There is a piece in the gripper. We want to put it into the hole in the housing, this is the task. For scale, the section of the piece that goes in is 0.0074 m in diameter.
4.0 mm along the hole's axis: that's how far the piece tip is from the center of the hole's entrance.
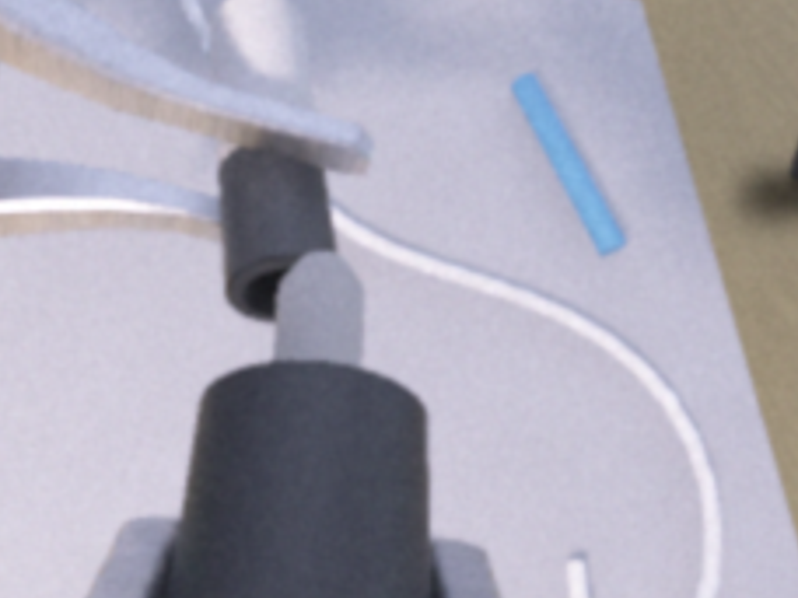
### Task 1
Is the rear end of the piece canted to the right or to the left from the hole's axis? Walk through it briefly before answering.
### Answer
Tip at [324, 268]
20 mm back along its center line: [308, 482]
If it were straight, that would be at [354, 483]
The difference has a component of 46.0 px to the left
At about 13.42 px/mm, that's 46.0 / 13.42 = 3.4 mm
Its rear end leans asin(3.4 / 20) = 10° that way, so its tip points to the right
So: left

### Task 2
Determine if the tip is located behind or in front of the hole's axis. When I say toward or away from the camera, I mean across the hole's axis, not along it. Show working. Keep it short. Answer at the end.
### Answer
Tip at [324, 268], hole at [284, 293]
Gap along the axis ≈ 4.0 mm
Pushed straight in, it lands at [319, 232]
Its miss has a component of 55.7 px toward the viewer
Scale that way ≈ 6.22 px/mm
Offset = 55.7 / 6.22 = 9.0 mm
So: in front

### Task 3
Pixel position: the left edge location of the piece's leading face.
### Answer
[297, 267]

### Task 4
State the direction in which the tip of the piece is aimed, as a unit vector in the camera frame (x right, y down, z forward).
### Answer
[0.07, -0.82, 0.57]
